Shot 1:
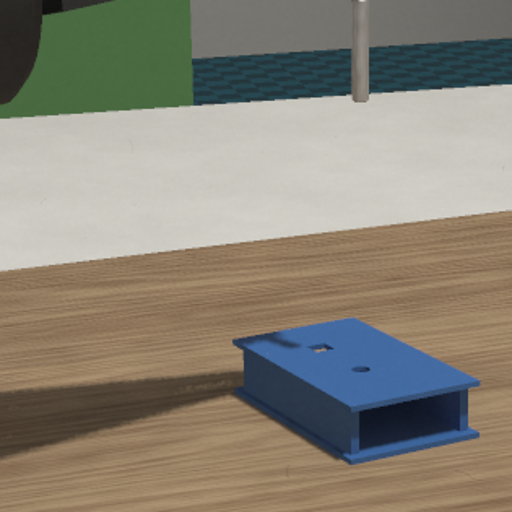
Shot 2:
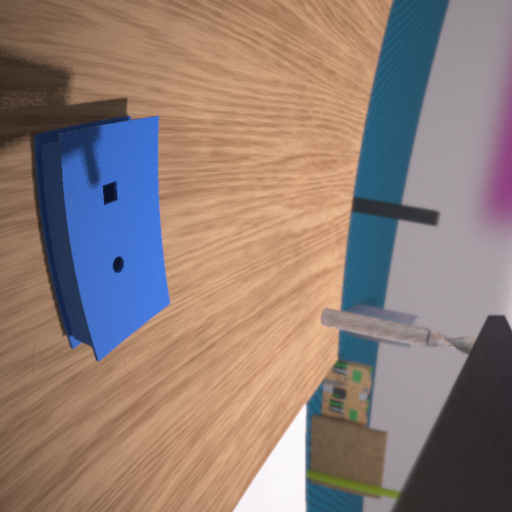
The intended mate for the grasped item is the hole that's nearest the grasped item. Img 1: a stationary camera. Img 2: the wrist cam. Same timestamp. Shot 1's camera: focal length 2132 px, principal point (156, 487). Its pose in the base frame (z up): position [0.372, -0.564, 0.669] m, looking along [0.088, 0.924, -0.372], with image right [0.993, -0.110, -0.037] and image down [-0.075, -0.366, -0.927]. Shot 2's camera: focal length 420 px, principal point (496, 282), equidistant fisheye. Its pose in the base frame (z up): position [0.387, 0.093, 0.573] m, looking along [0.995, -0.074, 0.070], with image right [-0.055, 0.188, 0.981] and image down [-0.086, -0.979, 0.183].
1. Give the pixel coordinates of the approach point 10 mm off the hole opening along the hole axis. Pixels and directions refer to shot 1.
(360, 339)
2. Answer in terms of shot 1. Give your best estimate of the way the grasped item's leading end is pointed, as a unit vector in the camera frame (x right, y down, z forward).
[0.04, 0.93, 0.37]
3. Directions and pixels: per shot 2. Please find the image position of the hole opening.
(118, 264)
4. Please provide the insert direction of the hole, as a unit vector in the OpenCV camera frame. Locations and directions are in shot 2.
[-0.98, -0.18, -0.07]
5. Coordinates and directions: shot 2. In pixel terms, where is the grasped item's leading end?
(323, 316)
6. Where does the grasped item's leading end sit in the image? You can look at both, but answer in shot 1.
(360, 101)
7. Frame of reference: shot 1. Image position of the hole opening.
(360, 369)
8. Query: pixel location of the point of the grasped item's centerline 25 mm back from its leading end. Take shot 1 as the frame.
(360, 17)
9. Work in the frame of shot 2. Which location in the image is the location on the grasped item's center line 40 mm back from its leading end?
(462, 344)
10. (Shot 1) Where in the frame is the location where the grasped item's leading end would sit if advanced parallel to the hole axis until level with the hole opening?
(360, 369)
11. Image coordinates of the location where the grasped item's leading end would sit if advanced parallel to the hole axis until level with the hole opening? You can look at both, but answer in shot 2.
(118, 264)
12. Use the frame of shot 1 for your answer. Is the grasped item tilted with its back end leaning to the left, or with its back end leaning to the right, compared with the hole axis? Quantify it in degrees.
0°
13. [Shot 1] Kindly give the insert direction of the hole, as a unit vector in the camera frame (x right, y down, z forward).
[0.04, 0.93, 0.37]
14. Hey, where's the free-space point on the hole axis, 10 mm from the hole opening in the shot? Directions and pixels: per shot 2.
(135, 269)
